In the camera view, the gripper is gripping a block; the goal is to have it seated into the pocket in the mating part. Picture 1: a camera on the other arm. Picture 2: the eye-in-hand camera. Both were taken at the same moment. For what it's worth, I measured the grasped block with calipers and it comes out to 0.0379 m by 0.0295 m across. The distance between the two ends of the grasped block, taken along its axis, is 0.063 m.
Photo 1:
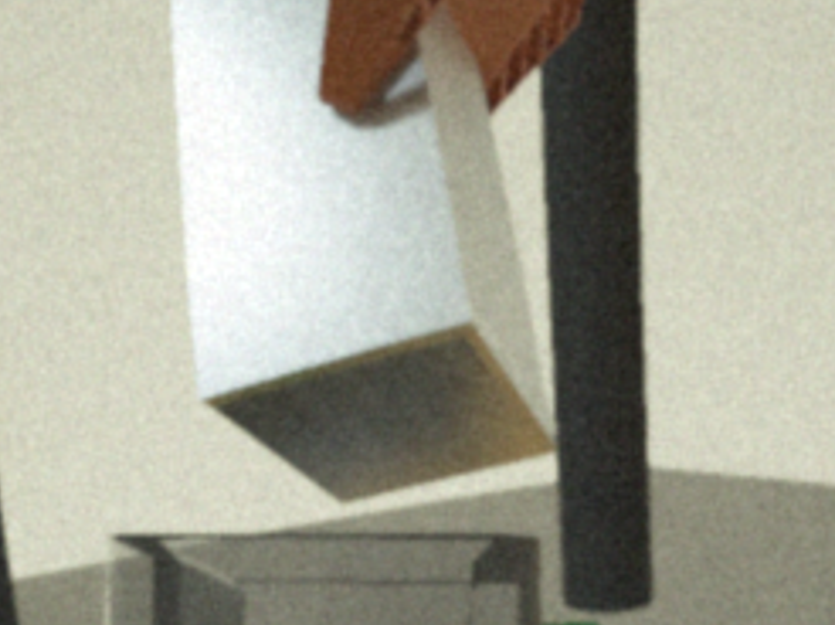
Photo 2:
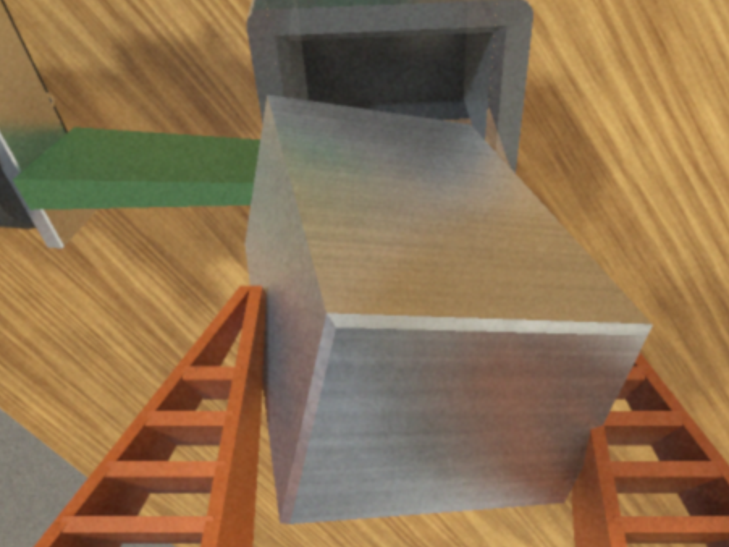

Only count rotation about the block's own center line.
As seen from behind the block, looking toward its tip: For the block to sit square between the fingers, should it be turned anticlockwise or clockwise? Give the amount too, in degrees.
Anticlockwise, 14 degrees
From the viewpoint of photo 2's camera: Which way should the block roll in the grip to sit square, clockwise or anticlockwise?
Anticlockwise
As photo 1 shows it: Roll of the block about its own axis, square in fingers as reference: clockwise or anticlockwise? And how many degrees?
Anticlockwise, 14 degrees
